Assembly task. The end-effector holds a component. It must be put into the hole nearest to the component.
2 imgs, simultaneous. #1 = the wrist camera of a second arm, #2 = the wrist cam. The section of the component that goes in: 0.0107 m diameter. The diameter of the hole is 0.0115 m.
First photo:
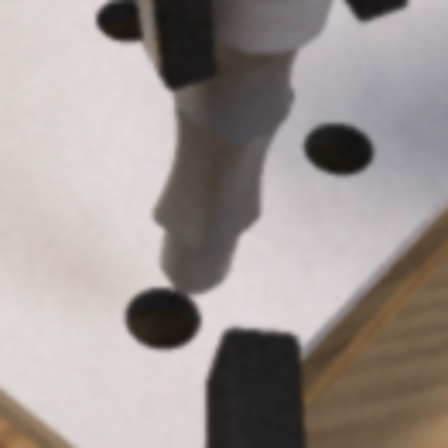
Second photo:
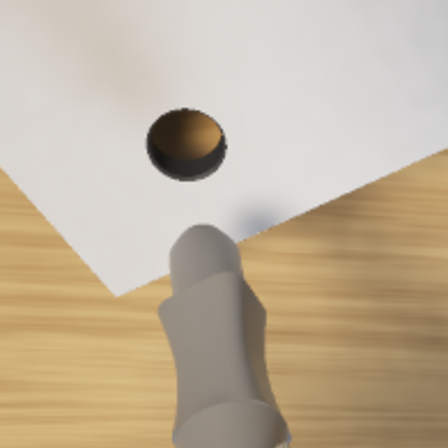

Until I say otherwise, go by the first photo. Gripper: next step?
Tilt the component's rear end 3° left and 2° towards the camera, pivoting on its tip. Shift the component 4 mm left and 3 mm away from the camera. Then slide it straight in.
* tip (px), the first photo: [191, 275]
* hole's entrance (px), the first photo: [162, 318]
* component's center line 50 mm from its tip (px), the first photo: [253, 15]
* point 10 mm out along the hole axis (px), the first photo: [167, 282]
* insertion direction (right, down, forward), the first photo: [0.01, 0.54, 0.84]
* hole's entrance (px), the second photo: [186, 146]
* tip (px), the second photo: [202, 244]
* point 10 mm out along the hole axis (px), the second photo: [188, 188]
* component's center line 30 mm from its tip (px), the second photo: [226, 397]
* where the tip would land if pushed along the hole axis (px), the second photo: [197, 172]
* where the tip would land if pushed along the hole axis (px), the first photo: [182, 337]
